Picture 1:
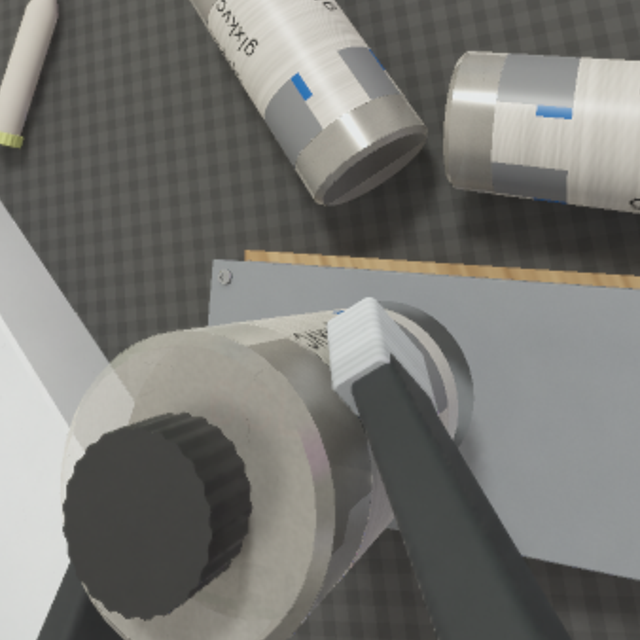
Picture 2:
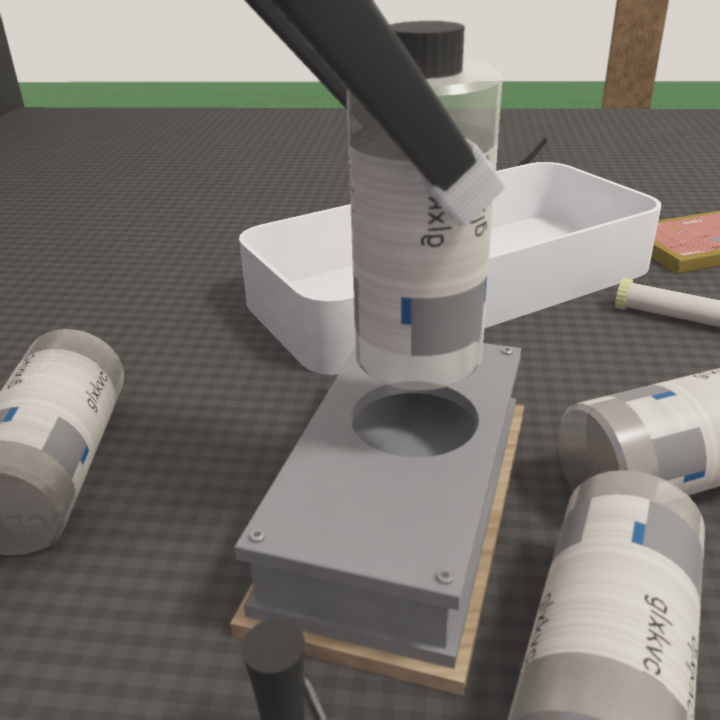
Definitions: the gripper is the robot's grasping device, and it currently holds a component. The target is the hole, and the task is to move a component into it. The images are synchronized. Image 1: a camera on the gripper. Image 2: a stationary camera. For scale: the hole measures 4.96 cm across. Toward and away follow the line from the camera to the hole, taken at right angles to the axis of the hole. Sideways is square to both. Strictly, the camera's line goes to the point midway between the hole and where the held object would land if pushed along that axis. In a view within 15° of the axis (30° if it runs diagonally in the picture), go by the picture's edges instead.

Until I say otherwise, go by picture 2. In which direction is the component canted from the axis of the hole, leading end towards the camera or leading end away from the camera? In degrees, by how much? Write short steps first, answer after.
If it were straight, the component would be seen about 58° from end-on
It's seen about 58° from end-on
Its back end leans 58 - 58 = 0°
Final answer: 0°
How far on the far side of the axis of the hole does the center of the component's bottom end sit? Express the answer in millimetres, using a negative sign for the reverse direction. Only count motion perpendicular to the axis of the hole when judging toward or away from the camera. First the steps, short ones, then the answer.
Picture 2: leading end at (418, 357), hole at (414, 416)
Picture 1: leading end at (371, 396), hole at (388, 387)
Let g be the gap along the axis, d the offset away from picture 2's camera, and s the offset to the right in picture 2
s ≈ 1.0 mm
In picture 2 it looks 21.3 mm out along the axis: 0.8 g + 0.6 d = 21.3
In picture 1 it looks 5.1 mm out along the axis: 0.29 g + 0.91 d - 0.31 s = 5.1
Solving: g = 29.1 mm, d = -3.3 mm
Final answer: -3.3
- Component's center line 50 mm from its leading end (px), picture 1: (303, 432)
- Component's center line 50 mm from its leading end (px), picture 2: (420, 228)
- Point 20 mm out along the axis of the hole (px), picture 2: (415, 373)
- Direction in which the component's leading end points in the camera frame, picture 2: [0.03, 0.85, 0.53]
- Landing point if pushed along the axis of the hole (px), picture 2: (417, 421)
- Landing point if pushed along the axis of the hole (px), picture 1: (398, 382)
